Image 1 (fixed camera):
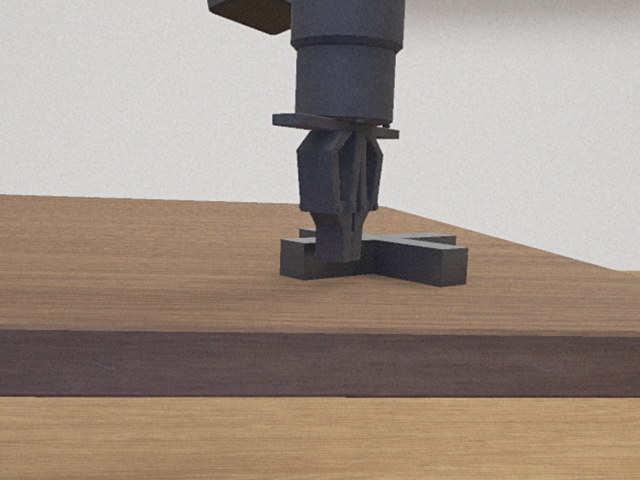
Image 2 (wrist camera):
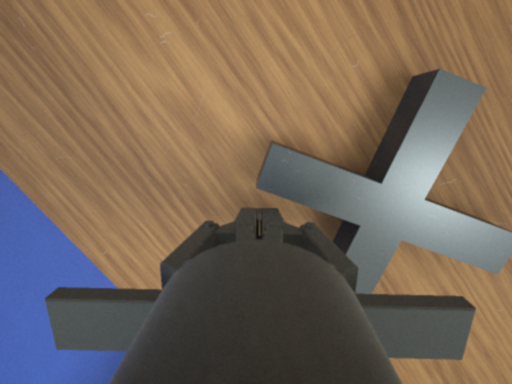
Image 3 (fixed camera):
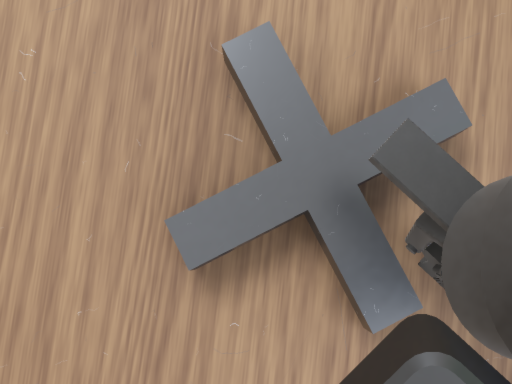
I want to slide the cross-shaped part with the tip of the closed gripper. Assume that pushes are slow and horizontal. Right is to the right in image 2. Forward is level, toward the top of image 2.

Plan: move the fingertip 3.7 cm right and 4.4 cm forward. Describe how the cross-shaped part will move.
It slides, and turns clockwise by about 35° (seen from above).
